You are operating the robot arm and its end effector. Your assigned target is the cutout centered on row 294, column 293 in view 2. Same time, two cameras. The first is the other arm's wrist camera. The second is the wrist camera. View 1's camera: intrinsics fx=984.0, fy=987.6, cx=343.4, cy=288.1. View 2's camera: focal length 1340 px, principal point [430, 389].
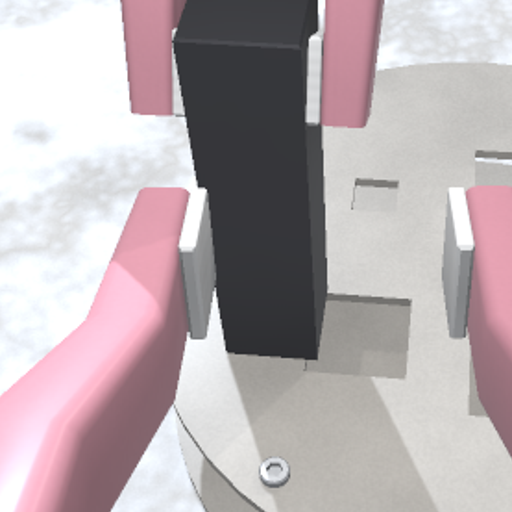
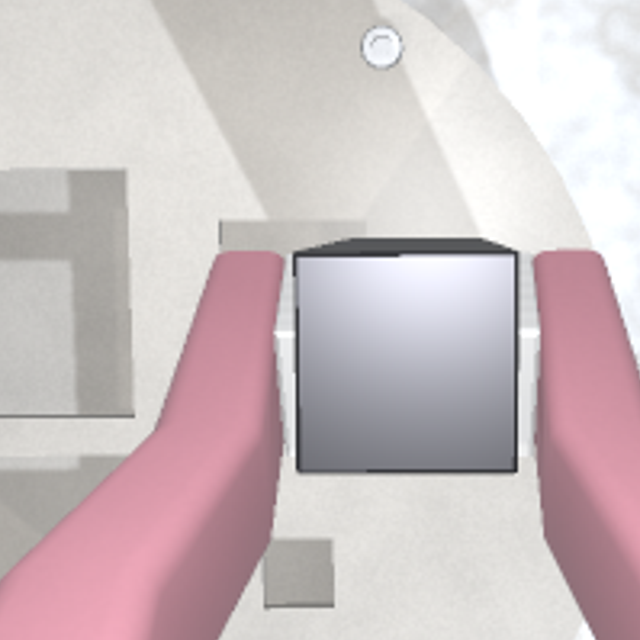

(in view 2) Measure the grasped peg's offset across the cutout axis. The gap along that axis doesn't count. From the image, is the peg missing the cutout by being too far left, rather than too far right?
No
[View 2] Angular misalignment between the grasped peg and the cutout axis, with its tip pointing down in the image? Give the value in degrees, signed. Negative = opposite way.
0
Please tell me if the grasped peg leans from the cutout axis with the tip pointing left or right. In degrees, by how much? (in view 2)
0°
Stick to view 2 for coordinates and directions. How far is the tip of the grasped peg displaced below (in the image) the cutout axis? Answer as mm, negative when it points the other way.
2
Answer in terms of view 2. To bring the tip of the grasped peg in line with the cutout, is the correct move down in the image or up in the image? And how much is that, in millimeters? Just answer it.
2 mm up
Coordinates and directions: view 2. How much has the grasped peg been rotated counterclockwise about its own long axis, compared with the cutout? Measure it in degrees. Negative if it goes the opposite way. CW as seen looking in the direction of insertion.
0
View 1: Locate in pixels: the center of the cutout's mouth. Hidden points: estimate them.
[359, 334]
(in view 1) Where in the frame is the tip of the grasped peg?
[278, 321]
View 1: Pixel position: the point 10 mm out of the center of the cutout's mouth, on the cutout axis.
[359, 307]
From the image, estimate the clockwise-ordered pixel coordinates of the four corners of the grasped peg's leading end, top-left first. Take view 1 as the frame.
[243, 285], [325, 291], [315, 359], [228, 352]
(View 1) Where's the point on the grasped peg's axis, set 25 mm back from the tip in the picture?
[271, 250]
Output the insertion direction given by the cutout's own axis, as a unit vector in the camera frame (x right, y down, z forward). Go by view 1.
[0.01, 0.63, 0.77]
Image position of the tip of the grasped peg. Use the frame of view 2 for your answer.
[416, 305]
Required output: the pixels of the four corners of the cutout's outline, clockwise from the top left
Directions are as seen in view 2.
[218, 220], [365, 220], [367, 366], [222, 367]
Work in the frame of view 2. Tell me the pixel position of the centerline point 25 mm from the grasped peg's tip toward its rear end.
[414, 316]
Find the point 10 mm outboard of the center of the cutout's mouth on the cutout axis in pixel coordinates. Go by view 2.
[286, 297]
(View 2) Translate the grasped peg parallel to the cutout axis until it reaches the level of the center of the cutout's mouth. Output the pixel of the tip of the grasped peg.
[416, 305]
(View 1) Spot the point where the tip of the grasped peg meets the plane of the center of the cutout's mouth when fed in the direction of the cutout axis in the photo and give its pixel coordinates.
[278, 321]
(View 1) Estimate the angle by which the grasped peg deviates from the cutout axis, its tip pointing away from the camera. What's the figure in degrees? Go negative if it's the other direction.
0
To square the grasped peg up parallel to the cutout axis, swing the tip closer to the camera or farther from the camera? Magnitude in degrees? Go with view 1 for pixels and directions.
0°
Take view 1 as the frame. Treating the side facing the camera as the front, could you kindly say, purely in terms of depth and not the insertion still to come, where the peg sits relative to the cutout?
Behind it
